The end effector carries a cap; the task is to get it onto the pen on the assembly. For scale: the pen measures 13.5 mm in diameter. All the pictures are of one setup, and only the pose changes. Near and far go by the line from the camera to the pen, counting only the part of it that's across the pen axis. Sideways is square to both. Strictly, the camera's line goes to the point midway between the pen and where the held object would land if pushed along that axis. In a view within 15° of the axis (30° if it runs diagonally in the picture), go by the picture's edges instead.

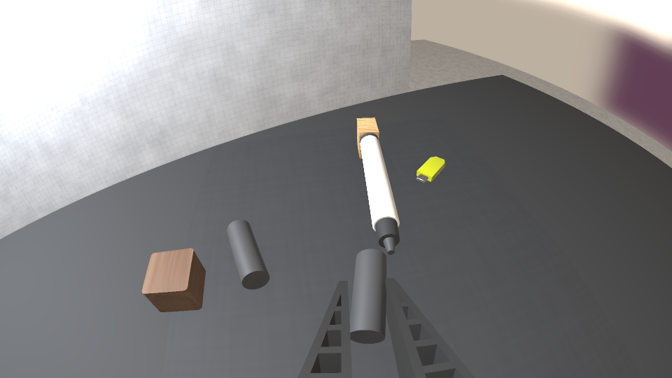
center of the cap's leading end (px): x=371, y=258

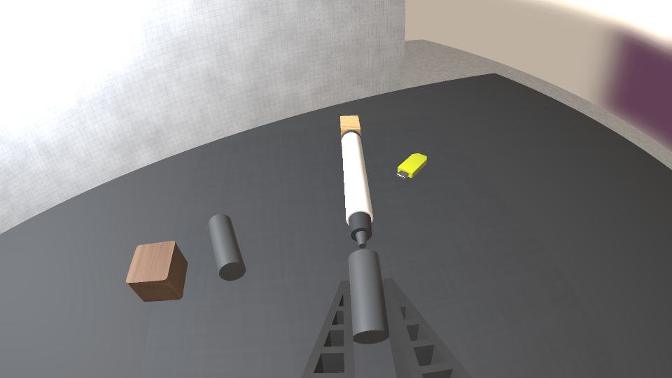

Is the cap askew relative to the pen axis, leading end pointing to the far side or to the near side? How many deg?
0°
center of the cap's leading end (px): x=363, y=258

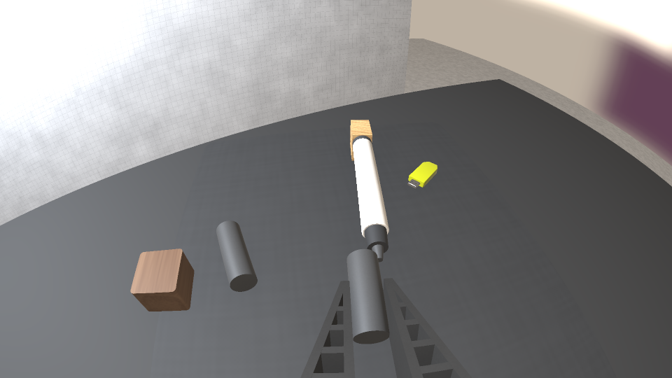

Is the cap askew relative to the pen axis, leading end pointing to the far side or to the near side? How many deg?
0°
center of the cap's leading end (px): x=362, y=258

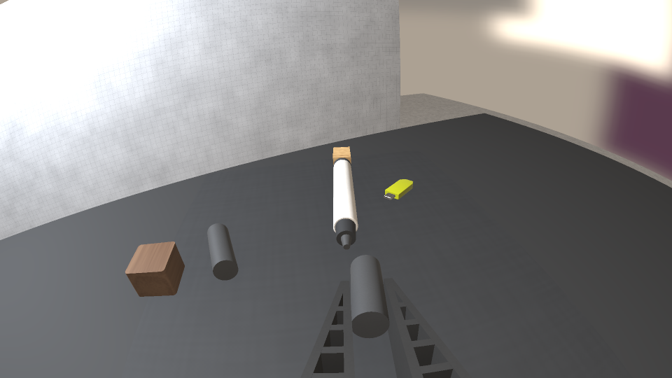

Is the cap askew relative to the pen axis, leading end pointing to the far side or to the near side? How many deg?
far side, 9°
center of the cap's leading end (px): x=365, y=267

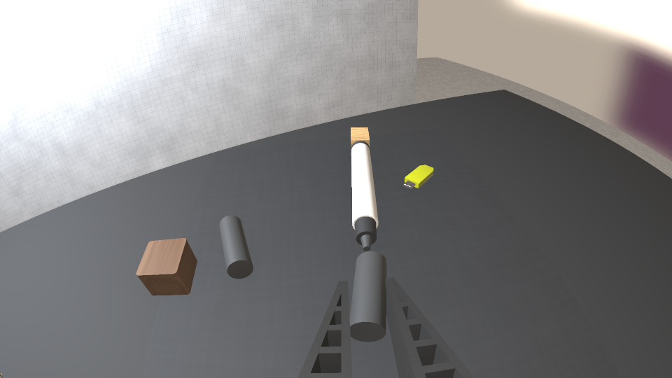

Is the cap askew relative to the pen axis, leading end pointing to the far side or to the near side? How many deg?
far side, 7°
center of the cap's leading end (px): x=371, y=262

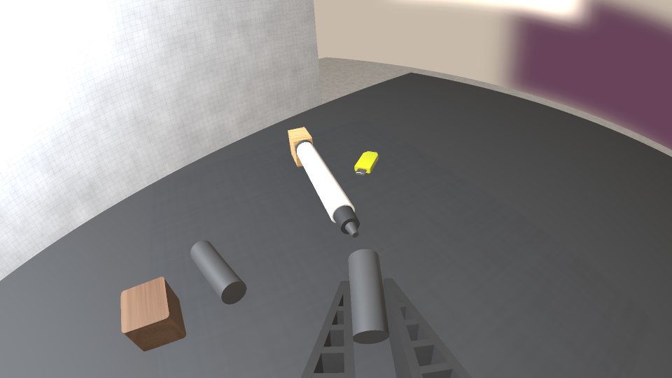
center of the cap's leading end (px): x=363, y=258

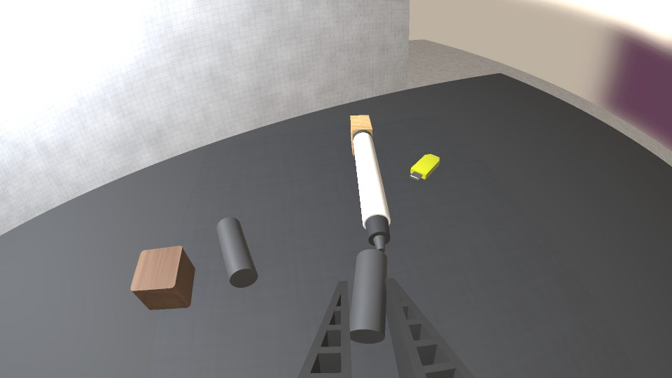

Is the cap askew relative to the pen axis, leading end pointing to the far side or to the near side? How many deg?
far side, 2°
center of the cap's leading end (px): x=372, y=258

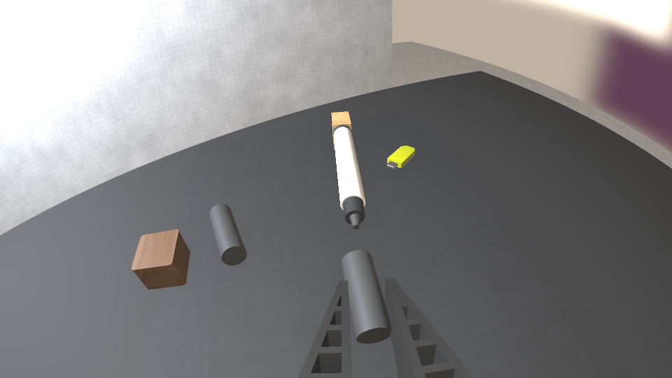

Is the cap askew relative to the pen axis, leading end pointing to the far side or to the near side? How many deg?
far side, 1°
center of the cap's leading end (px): x=356, y=259
